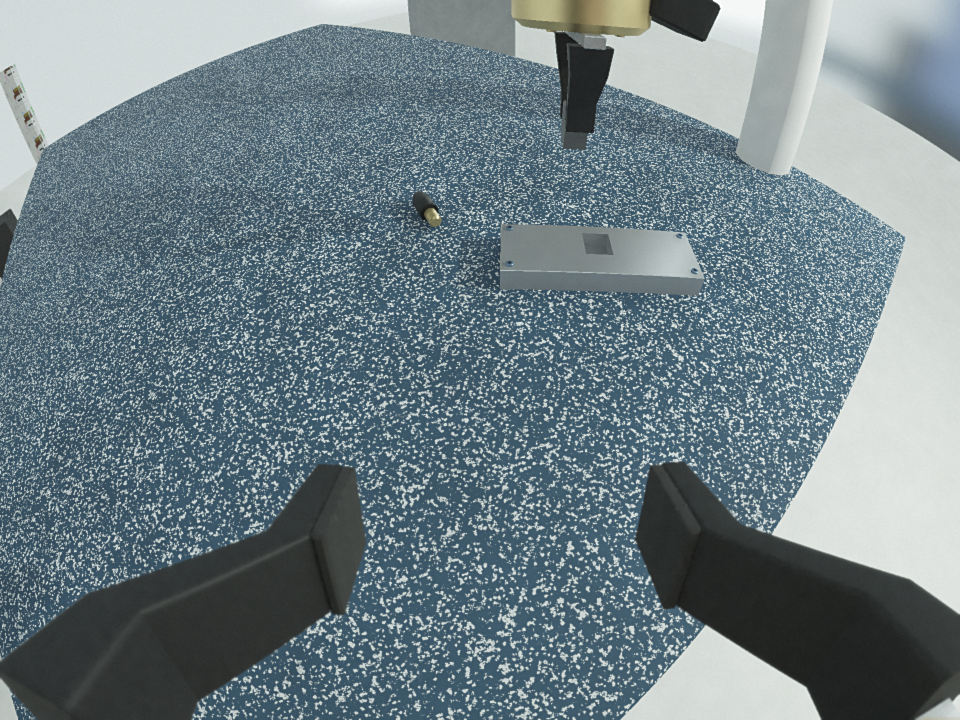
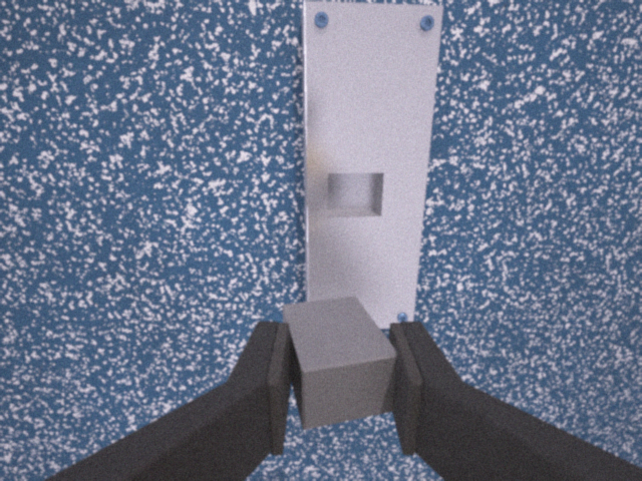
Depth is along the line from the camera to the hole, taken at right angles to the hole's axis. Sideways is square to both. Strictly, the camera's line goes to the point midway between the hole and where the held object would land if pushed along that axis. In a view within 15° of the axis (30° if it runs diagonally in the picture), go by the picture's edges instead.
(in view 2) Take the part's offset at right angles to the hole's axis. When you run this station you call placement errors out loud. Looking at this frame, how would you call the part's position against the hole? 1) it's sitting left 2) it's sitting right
1

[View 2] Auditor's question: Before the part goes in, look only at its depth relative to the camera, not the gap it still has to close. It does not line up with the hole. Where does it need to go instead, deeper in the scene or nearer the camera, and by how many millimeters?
Nearer the camera, 7.7 mm

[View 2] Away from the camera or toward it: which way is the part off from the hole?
away

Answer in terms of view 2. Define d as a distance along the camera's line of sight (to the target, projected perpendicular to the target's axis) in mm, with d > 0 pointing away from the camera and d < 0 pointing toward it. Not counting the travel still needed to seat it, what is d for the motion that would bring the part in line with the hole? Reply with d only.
-7.7

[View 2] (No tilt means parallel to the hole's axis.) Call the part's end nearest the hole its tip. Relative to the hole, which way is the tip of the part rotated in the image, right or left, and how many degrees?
Left, 7 degrees
